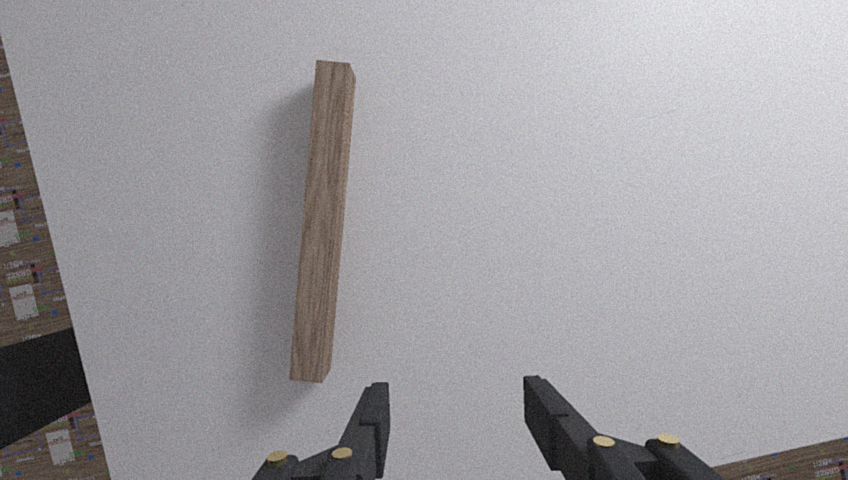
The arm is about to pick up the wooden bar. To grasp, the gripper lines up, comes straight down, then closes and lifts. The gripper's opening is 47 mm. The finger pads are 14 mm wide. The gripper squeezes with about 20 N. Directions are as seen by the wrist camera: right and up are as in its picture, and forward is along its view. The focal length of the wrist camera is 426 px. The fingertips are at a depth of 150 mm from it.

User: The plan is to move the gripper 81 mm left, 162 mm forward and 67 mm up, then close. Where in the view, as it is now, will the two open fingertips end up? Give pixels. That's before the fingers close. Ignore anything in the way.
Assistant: (296, 227) and (360, 224)

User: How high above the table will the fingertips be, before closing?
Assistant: 20 mm

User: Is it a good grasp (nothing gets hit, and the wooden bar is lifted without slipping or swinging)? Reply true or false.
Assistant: true

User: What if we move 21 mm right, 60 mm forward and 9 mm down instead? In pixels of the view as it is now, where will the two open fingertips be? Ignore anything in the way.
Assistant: (441, 376) and (537, 372)

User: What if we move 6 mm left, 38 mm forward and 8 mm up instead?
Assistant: (382, 354) and (488, 349)

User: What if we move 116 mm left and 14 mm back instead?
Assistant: (21, 422) and (169, 415)

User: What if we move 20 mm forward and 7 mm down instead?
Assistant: (393, 402) and (511, 397)
